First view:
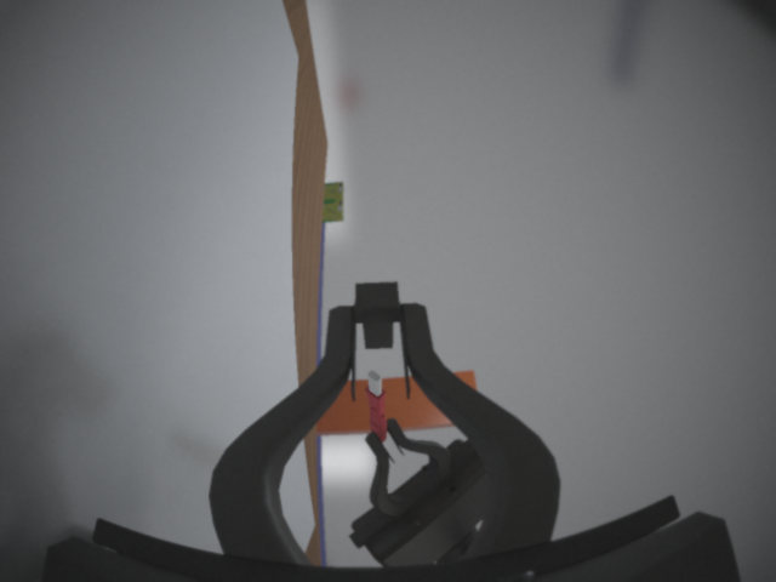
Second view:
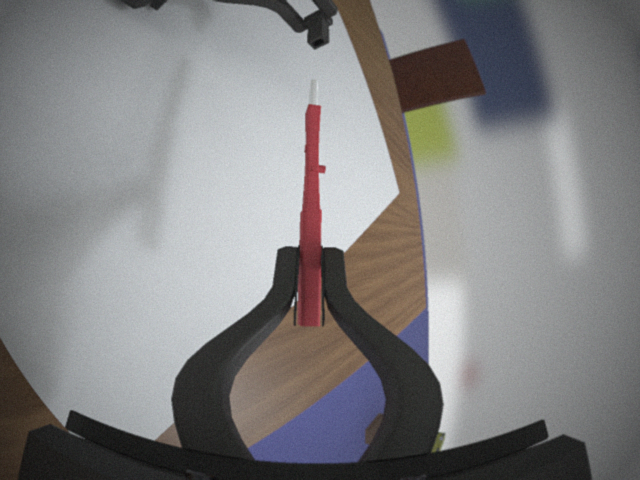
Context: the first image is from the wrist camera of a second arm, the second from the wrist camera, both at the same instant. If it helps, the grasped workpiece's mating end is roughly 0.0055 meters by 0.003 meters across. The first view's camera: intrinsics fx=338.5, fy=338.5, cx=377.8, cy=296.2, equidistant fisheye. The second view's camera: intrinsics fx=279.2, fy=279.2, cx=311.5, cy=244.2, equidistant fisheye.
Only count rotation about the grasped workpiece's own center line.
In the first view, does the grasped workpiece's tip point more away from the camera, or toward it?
Toward
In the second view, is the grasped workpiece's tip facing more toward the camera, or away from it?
Away
